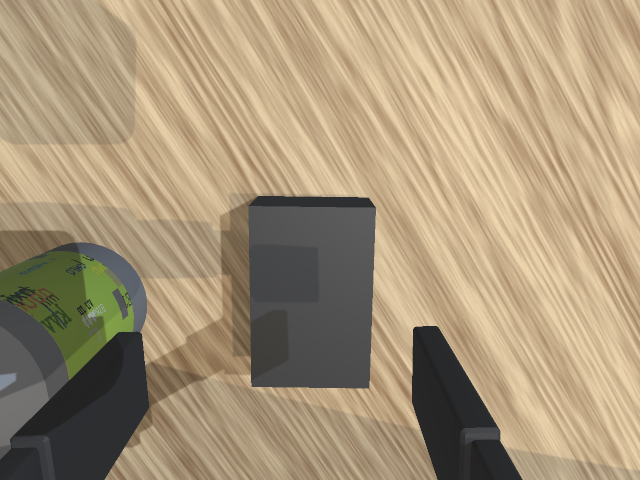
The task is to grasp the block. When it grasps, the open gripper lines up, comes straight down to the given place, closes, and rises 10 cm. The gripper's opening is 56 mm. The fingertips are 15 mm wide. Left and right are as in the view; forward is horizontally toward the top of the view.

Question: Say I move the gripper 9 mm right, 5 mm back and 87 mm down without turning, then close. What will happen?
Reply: It's held firmly, and lifts cleanly.

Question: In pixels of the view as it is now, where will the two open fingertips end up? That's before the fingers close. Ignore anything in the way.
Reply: (247, 276) and (395, 273)
